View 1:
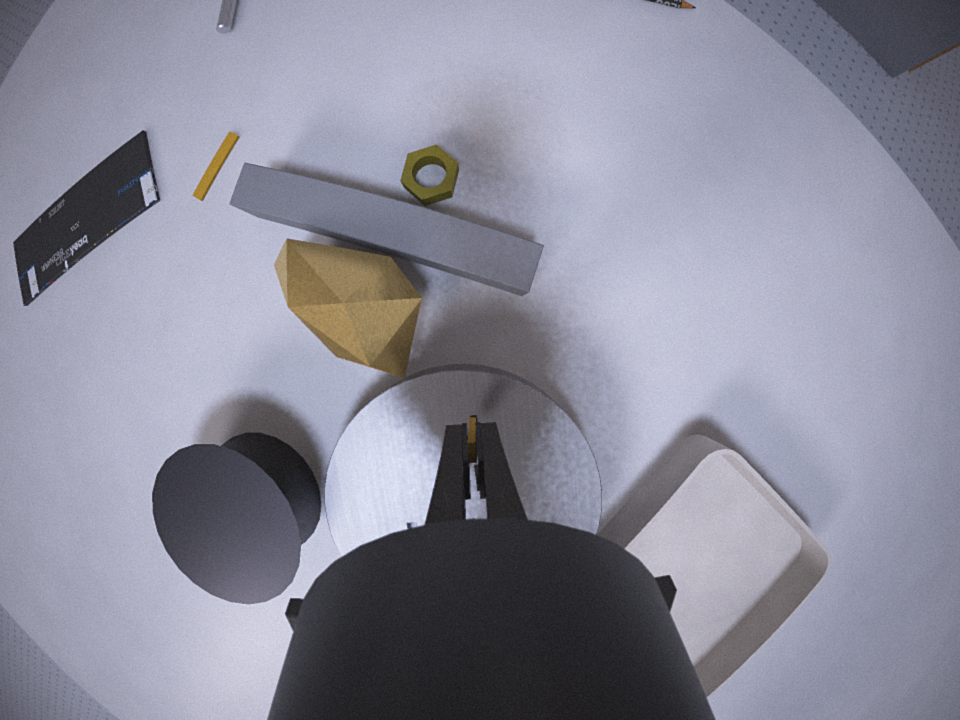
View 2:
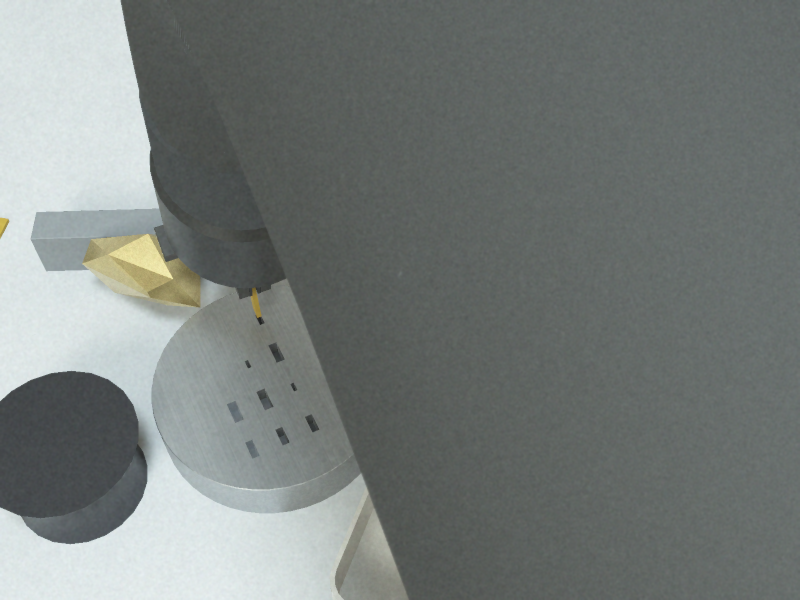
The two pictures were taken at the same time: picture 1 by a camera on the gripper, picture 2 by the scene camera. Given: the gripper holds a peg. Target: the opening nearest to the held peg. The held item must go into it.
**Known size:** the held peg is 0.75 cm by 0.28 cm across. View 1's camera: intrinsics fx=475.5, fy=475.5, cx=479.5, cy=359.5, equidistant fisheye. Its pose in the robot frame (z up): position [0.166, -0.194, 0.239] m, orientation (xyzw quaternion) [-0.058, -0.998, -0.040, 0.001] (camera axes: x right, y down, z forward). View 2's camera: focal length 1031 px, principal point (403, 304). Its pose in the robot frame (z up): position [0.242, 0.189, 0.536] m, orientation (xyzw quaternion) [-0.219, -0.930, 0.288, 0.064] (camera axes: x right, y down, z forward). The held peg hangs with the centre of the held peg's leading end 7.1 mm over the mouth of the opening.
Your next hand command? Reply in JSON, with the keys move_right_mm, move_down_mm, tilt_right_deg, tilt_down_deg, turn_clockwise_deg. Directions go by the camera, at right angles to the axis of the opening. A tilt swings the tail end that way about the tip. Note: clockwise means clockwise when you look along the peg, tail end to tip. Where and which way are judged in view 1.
{"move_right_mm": 0.5, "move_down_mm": 0.5, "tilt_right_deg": 0, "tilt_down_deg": 0, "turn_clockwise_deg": -3}
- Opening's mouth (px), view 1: (474, 423)
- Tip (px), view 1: (473, 425)
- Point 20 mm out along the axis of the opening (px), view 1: (474, 433)
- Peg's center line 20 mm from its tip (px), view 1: (472, 436)
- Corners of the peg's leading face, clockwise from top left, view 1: (469, 417), (475, 417), (476, 434), (470, 434)
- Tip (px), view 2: (257, 312)
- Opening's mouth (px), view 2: (259, 319)
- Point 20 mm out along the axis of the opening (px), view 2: (255, 299)
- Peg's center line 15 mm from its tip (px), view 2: (254, 297)
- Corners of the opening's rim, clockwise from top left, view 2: (255, 315), (259, 313), (264, 323), (260, 325)
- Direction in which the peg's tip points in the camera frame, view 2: [0.01, 0.56, 0.83]
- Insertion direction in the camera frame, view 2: [0.01, 0.56, 0.83]
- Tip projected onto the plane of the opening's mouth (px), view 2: (258, 318)
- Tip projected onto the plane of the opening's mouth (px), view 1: (473, 422)
